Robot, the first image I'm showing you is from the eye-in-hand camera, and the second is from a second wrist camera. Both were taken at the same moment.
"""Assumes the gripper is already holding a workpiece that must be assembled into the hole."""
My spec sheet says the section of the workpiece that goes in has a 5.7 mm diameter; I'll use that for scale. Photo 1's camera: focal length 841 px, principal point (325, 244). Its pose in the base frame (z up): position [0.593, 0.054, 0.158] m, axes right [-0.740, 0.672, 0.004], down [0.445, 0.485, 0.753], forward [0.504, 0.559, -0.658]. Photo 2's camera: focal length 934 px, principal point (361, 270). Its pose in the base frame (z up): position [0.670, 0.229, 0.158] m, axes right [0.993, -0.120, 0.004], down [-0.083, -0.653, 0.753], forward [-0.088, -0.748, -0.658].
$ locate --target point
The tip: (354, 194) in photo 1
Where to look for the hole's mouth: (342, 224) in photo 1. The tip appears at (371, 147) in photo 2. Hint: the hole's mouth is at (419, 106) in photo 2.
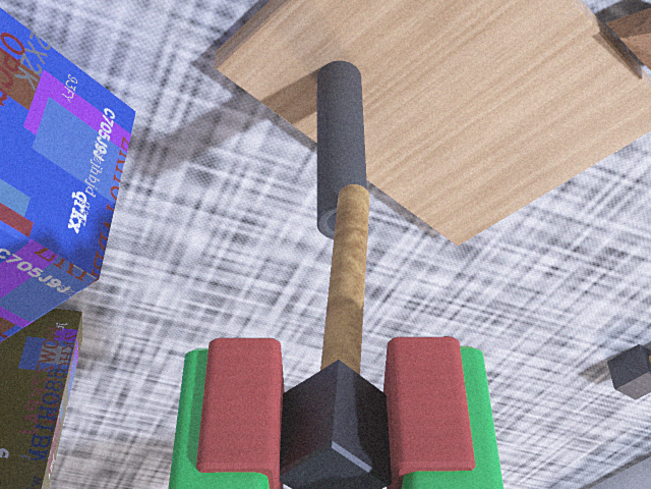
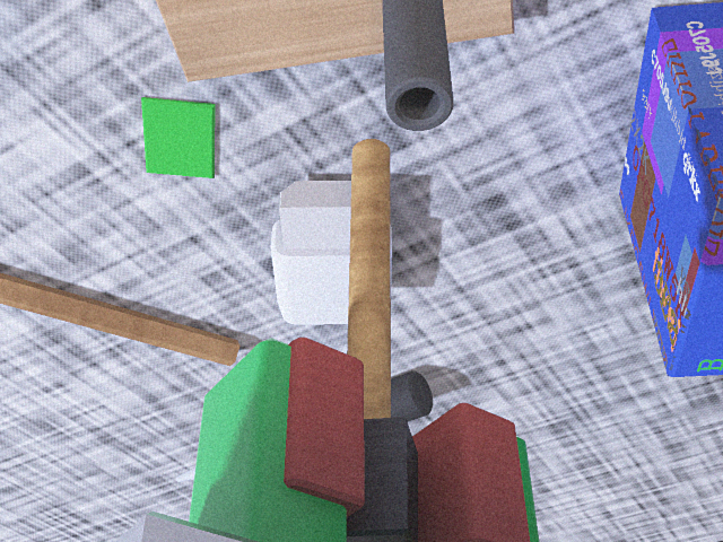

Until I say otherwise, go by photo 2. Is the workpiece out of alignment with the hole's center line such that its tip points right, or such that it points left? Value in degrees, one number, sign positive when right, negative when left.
2

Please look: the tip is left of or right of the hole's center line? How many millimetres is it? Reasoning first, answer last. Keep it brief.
Tip at (371, 147), hole at (419, 106)
Gap along the axis ≈ 1.4 mm
Pushed straight in, it lands at (371, 141)
Its miss has a component of 50.1 px left
Scale that way ≈ 6.81 px/mm
Offset = 50.1 / 6.81 = 7.4 mm
=> left, 7.4 mm

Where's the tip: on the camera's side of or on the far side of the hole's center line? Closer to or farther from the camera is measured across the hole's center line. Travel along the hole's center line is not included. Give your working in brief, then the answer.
Photo 2: tip at (371, 147), hole at (419, 106)
Photo 1: tip at (354, 194), hole at (342, 224)
Let g be the gap along the axis, d the offset away from photo 2's camera, and s the offset to the right in photo 2
s ≈ -7.4 mm
In photo 2 it looks 5.4 mm out along the axis: 0.63 g + 0.78 d + 0.03 s = 5.4
In photo 1 it looks -5.3 mm out along the axis: 0.74 g - 0.54 d + 0.41 s = -5.3
Solving: g = 1.4 mm, d = 6.1 mm
=> far side

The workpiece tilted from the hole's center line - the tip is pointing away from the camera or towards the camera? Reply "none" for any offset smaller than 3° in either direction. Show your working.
If it were straight, the workpiece would be seen about 41° from end-on
It's seen about 51° from end-on
Its rear end leans 51 - 41 = 10° away from the camera, so its tip points towards the camera
=> towards
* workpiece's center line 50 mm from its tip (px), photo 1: (336, 421)
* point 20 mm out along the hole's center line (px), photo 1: (344, 310)
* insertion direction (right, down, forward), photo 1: [0.00, -0.75, 0.66]
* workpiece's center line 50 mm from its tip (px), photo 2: (367, 471)
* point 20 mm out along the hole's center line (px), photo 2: (426, 204)
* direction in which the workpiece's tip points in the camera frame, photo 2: [0.01, -0.85, 0.53]
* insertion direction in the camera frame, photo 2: [0.00, -0.75, 0.66]
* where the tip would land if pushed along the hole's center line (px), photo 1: (354, 189)

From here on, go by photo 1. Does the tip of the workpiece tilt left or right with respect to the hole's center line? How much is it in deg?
right, 4°

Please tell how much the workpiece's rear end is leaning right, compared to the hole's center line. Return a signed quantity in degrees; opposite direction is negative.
-4
